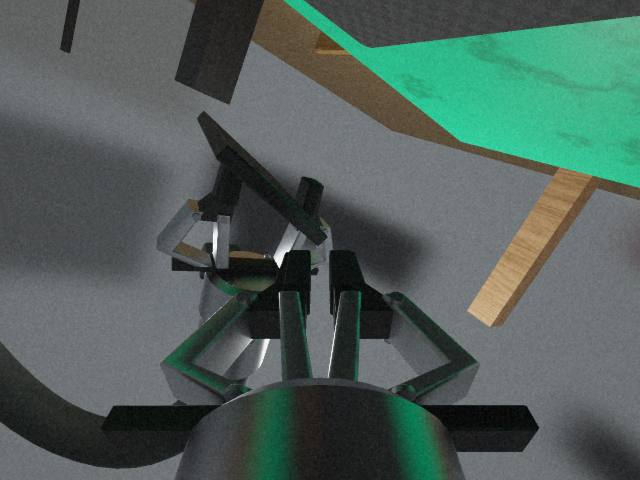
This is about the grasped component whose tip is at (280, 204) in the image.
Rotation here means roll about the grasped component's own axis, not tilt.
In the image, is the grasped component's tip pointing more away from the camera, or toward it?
toward
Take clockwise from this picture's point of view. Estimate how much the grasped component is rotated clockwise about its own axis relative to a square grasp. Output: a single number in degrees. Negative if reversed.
+31
